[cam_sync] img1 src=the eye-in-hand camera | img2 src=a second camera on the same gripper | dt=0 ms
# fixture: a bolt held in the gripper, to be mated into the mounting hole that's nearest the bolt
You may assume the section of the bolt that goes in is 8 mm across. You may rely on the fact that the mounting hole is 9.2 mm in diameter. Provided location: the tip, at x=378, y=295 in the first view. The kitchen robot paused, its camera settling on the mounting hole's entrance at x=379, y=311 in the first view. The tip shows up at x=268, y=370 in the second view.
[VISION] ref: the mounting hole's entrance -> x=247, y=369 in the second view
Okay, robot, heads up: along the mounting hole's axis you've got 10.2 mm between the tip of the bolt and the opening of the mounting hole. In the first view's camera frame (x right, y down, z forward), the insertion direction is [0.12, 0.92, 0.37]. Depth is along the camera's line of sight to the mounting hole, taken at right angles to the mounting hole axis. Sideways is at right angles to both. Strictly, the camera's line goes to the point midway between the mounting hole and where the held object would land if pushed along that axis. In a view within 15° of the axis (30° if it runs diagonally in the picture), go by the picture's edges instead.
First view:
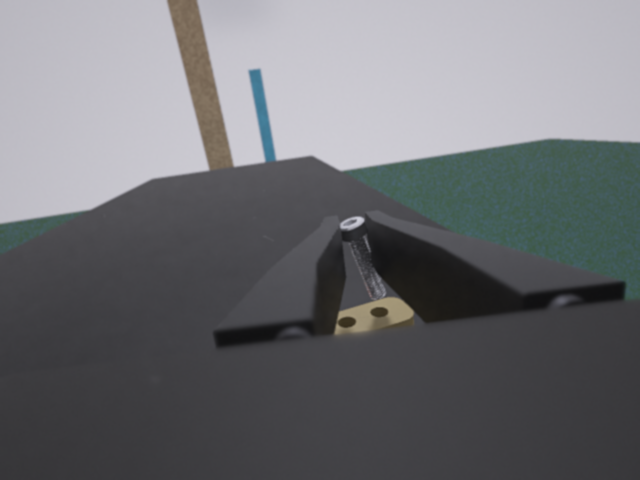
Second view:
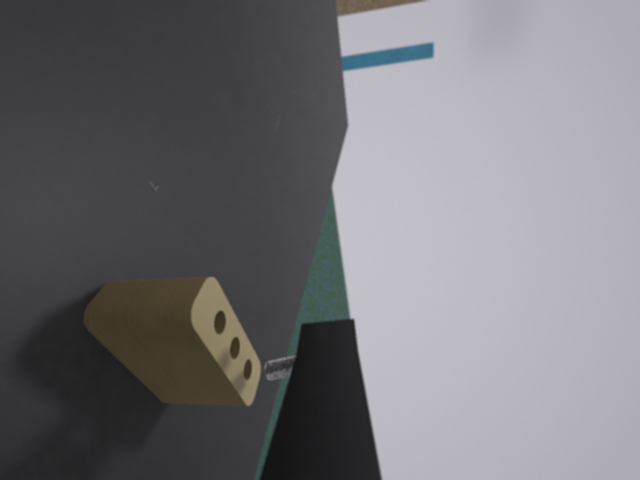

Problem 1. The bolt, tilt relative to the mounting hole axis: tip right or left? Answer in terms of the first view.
right
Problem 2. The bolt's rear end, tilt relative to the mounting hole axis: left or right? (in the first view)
left
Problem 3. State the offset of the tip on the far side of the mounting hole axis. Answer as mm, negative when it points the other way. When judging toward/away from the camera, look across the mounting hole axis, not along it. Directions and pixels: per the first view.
-1
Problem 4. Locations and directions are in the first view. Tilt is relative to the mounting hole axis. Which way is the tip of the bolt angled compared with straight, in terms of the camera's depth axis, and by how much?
Away from the camera, 3°
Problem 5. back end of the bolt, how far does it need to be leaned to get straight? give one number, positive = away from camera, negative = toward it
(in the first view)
+3°
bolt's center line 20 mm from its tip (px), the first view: x=364, y=260
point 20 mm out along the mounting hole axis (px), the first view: x=376, y=276
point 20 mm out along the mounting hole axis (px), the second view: x=290, y=370
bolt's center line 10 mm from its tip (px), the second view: x=288, y=366
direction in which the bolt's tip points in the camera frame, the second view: [-0.92, 0.28, 0.28]
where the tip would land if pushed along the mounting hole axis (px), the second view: x=247, y=370
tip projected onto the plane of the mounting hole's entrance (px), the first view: x=379, y=312
